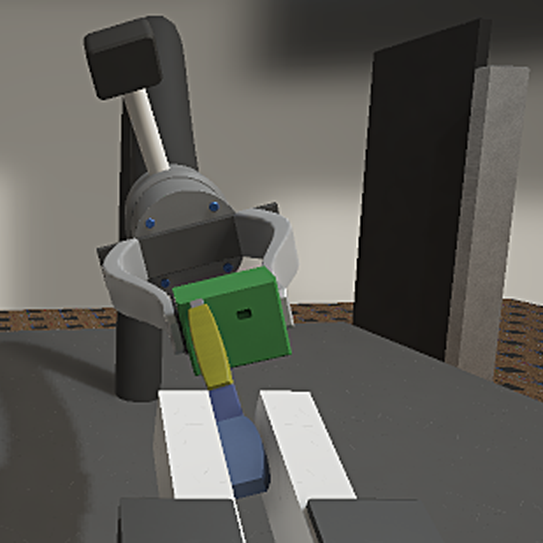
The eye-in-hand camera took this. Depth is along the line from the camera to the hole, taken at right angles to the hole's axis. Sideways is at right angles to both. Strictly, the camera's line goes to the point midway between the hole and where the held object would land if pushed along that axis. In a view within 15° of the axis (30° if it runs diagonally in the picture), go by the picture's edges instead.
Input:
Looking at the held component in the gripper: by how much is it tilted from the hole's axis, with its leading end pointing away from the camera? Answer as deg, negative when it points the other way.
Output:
-18
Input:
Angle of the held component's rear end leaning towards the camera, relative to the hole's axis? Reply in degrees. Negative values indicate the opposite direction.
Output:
-18
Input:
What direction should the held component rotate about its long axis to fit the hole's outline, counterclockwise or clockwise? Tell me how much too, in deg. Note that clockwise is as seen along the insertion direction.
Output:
Can't tell exactly from this view: probably between 16° clockwise and 18° counterclockwise. I'd look again from closer, or from another side.
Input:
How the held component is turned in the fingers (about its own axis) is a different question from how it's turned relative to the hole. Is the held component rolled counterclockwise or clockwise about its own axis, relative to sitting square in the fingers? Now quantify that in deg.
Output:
Unclear from this view: probably between 17° counterclockwise and 50° counterclockwise. I'd look again from closer, or from another side.
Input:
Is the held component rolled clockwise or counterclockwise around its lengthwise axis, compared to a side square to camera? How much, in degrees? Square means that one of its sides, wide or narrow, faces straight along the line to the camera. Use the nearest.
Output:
Unclear from this view: probably between 11° clockwise and 22° counterclockwise. A closer look or another angle would help.
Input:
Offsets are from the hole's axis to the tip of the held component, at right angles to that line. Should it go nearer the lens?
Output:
No
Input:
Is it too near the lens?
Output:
Yes
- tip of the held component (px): x=196, y=302
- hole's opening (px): x=244, y=314
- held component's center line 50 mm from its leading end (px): x=230, y=424
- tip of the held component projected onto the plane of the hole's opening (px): x=196, y=302
